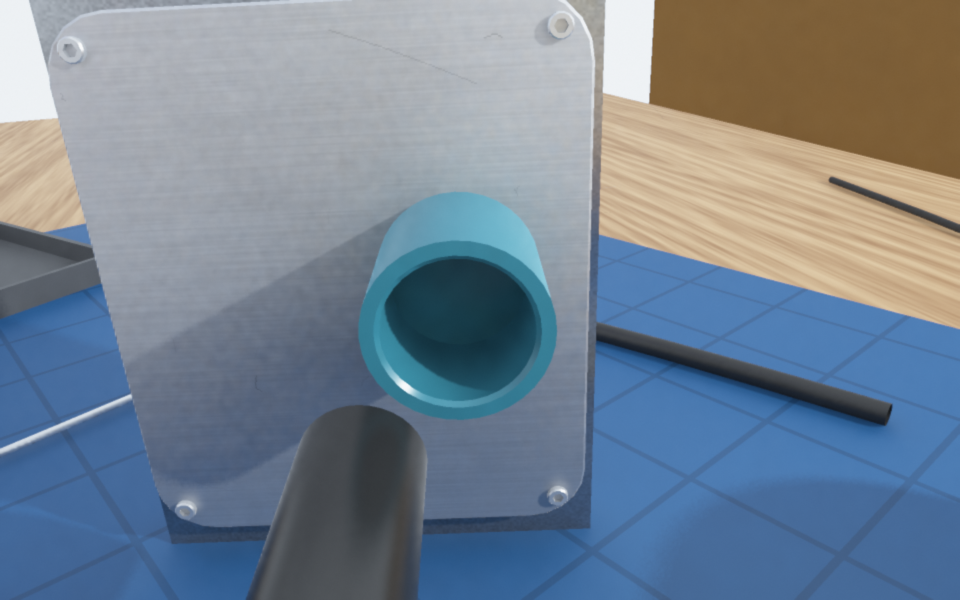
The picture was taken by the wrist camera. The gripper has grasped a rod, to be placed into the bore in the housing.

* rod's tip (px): [362, 460]
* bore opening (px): [457, 335]
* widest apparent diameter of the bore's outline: 158 px
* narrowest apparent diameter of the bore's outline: 142 px
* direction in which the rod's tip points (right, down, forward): [0.00, -0.41, 0.91]
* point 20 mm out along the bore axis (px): [456, 408]
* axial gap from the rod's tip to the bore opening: 1.4 mm
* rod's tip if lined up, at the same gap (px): [457, 339]
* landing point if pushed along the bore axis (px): [364, 454]

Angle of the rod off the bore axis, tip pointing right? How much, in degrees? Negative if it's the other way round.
0

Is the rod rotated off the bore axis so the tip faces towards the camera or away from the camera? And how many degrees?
towards, 1 degree

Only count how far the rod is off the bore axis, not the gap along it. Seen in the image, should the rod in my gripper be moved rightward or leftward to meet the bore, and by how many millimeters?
Rightward, 11.5 mm

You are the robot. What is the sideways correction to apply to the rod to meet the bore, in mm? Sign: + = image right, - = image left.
+11.5 mm

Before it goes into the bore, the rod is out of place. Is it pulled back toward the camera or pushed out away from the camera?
Pushed out

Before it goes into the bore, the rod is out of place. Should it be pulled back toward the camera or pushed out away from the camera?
Pulled back
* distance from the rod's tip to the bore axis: 25.1 mm
